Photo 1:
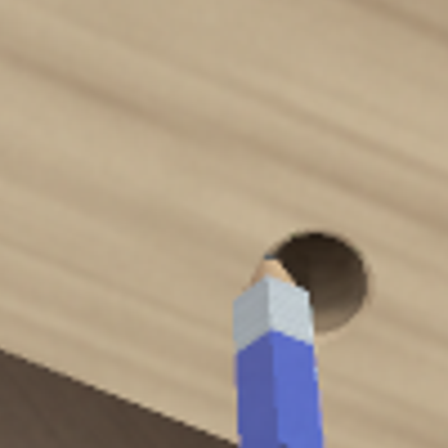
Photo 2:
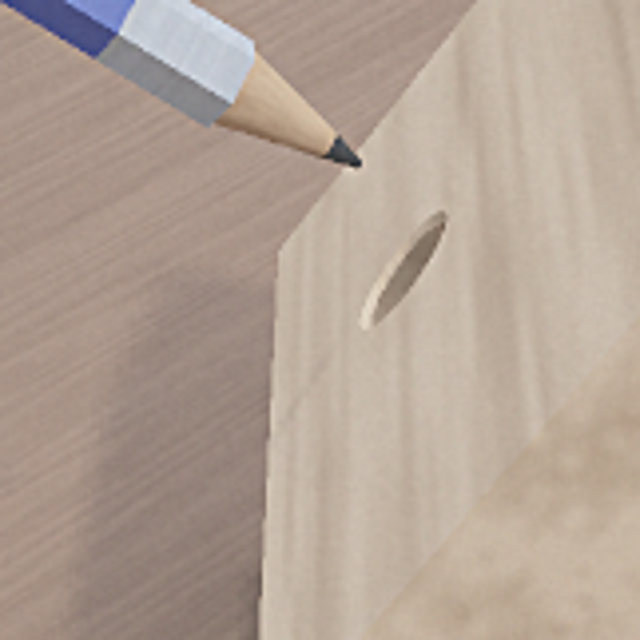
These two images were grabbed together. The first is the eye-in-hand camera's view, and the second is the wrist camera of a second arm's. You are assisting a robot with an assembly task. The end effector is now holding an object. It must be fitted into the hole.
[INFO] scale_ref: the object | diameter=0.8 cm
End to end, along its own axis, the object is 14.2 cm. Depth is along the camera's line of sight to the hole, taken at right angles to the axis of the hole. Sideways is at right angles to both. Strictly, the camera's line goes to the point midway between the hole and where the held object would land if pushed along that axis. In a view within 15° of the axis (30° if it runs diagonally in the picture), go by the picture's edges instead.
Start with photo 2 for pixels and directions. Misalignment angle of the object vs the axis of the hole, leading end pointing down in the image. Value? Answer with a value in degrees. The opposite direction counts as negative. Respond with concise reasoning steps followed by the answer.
Leading end at (360, 164)
20 mm back along its center line: (158, 40)
If it were straight, that would be at (165, 23)
The difference has a component of 18.1 px down in the image
At about 12.56 px/mm, that's 18.1 / 12.56 = 1.4 mm
Its tail end leans asin(1.4 / 20) = 4° that way, so its leading end points up in the image
Final answer: -4
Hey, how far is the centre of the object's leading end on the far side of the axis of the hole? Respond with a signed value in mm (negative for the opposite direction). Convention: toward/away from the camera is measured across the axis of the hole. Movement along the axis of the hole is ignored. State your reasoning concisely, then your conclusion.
Photo 2: leading end at (360, 164), hole at (403, 270)
Photo 1: leading end at (268, 256), hole at (315, 286)
Let g be the gap along the axis, d the offset away from photo 2's camera, and s the offset downward in photo 2
s ≈ -4.9 mm
In photo 2 it looks 8.0 mm out along the axis: 0.97 g + 0.24 d = 8.0
In photo 1 it looks -4.5 mm across the axis (right is positive): -1.0 d - 0.08 s = -4.5
Solving: g = 7.0 mm, d = 4.9 mm
Final answer: 4.9
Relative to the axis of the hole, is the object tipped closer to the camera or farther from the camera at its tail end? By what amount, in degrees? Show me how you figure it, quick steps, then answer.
Leading end at (360, 164)
20 mm back along its center line: (158, 40)
If it were straight, that would be at (165, 23)
The difference has a component of 2.3 px closer to the camera
At about 1.81 px/mm, that's 2.3 / 1.81 = 1.3 mm
Its tail end leans asin(1.3 / 20) = 4° that way, so its leading end points farther from the camera
Final answer: 4° closer
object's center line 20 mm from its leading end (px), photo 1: (275, 350)
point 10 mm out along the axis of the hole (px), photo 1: (314, 323)
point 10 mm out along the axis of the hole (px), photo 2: (306, 201)
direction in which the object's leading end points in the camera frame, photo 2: [0.84, 0.43, 0.32]
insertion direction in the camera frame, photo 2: [0.81, 0.51, 0.28]
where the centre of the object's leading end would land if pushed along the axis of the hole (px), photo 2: (426, 213)
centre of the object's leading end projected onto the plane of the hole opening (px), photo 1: (270, 231)
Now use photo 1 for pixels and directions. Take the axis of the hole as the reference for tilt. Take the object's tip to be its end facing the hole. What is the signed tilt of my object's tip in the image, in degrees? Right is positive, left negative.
-3°
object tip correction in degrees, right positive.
3
